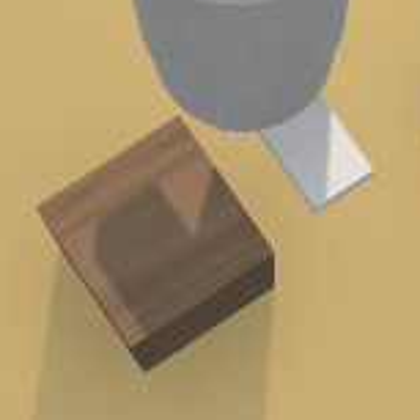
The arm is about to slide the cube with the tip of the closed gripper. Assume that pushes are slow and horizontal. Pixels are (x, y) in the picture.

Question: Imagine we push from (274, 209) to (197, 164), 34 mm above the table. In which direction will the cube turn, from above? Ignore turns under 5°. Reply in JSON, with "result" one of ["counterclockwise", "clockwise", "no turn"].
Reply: {"result": "counterclockwise"}
